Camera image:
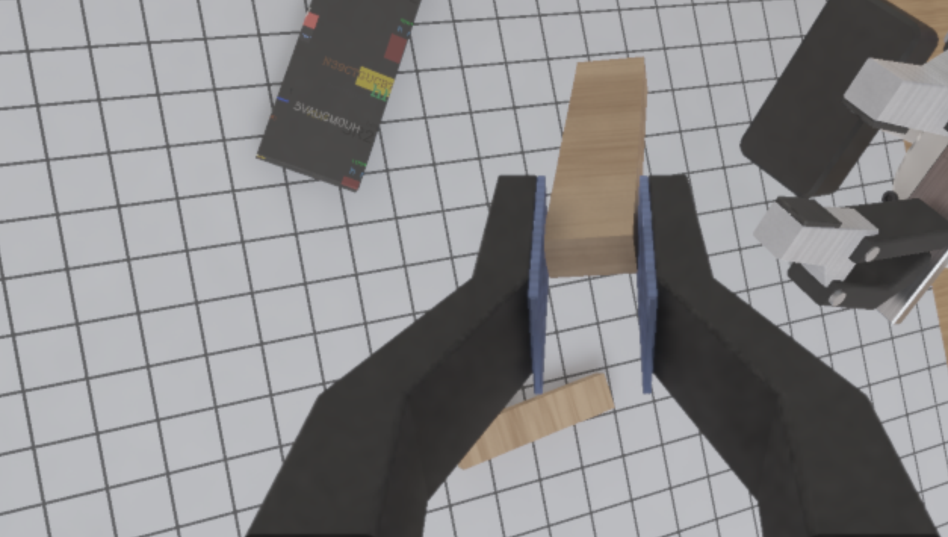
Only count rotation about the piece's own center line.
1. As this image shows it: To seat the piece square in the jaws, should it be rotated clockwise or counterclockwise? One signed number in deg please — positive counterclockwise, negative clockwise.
-7.5

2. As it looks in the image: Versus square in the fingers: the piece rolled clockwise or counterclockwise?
counterclockwise

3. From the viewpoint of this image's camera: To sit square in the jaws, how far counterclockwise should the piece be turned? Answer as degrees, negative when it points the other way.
-7.5
